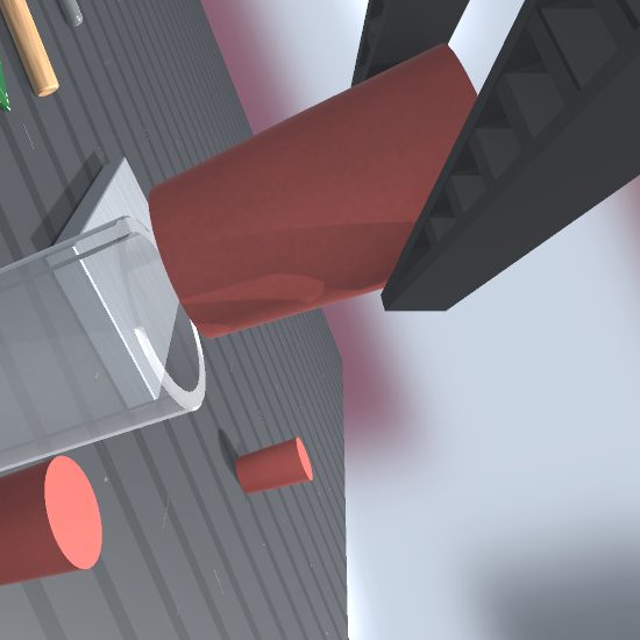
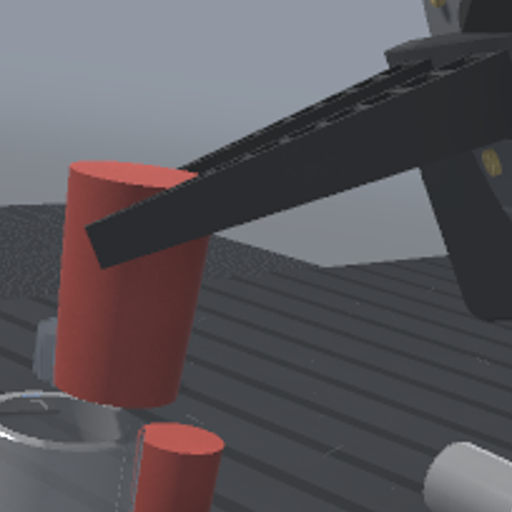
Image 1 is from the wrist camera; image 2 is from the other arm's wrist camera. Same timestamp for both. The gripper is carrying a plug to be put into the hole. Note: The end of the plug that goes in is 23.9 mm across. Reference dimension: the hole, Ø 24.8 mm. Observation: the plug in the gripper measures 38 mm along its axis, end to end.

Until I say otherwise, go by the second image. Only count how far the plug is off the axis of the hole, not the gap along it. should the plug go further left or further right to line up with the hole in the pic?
further left
